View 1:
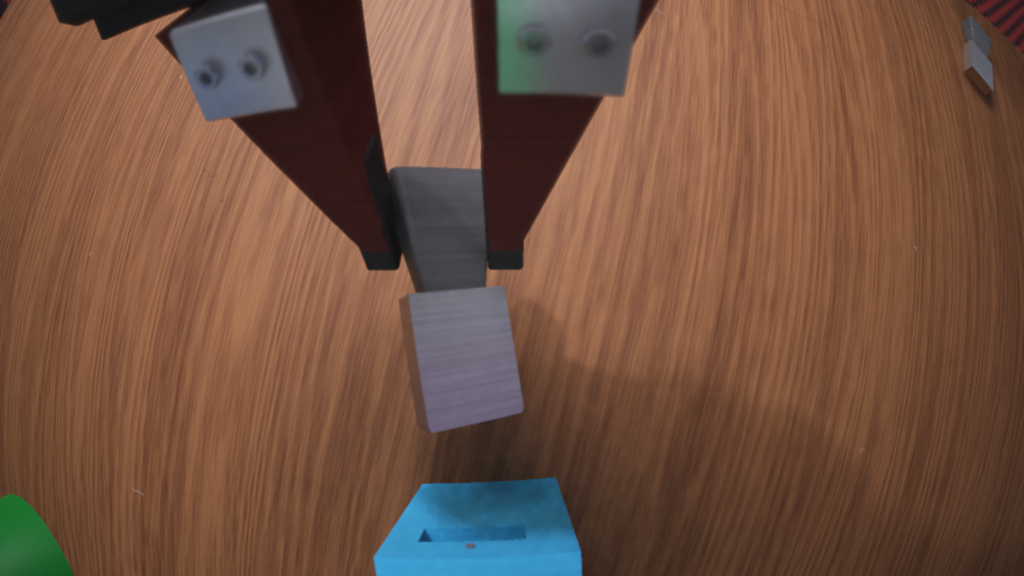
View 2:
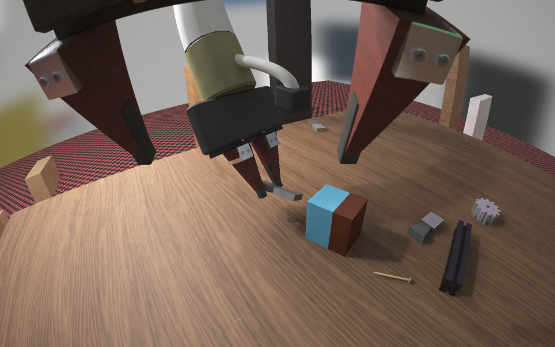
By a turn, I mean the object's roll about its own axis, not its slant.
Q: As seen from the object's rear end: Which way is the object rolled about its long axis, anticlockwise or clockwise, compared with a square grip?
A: anticlockwise
